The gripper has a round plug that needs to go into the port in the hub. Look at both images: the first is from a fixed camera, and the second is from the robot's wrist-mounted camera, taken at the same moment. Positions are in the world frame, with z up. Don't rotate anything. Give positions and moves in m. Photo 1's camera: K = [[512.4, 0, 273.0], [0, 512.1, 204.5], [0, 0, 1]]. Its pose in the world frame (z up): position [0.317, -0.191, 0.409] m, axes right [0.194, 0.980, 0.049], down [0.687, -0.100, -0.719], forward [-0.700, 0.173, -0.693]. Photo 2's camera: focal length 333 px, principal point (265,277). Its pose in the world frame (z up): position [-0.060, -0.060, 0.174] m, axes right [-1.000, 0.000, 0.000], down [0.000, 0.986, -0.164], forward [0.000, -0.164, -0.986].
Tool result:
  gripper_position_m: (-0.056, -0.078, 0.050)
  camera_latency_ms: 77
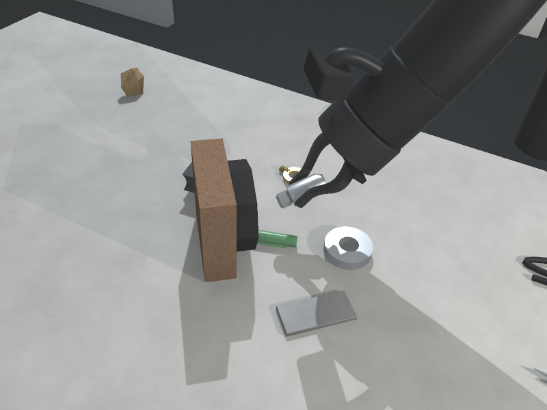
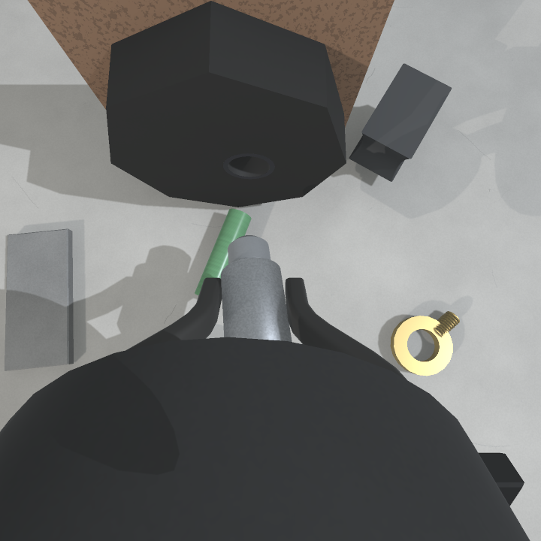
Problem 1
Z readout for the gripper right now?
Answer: 0.050

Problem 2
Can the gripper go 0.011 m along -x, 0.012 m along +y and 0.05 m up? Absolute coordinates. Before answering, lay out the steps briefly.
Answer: Now at (-0.056, -0.078, 0.050)
Move by (-0.011, 0.012, 0.050)
x: -0.056 - 0.011 = -0.067
y: -0.078 + 0.012 = -0.066
z: 0.050 + 0.050 = 0.100
Final answer: (-0.067, -0.066, 0.100)
